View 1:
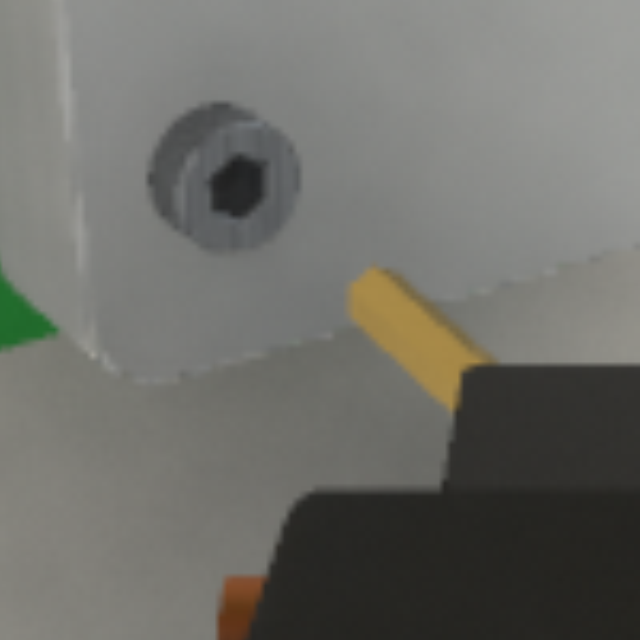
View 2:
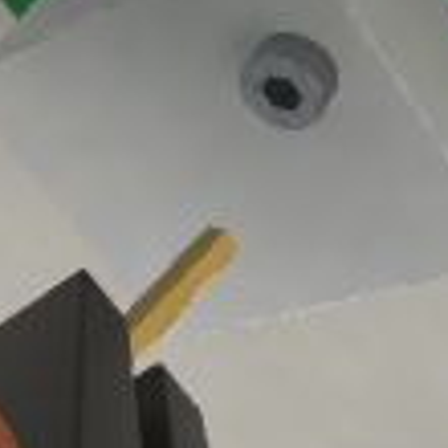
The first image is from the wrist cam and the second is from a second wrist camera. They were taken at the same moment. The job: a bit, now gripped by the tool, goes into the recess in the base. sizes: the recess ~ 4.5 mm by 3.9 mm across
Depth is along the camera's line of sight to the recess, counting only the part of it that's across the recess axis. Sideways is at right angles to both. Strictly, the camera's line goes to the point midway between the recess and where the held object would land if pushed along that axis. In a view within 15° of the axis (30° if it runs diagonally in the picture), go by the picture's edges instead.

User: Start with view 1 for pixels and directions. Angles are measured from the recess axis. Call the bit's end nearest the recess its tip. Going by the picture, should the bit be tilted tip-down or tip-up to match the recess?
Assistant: tip-down

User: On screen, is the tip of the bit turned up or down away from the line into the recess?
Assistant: up

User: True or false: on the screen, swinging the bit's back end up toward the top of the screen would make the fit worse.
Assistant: False

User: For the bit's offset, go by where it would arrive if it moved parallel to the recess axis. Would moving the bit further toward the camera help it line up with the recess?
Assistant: No

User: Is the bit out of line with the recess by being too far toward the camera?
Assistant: Yes

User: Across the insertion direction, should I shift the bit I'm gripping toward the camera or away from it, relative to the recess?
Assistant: I should shift it away from the camera.

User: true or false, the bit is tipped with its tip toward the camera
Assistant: true

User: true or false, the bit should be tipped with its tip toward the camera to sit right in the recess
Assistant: false
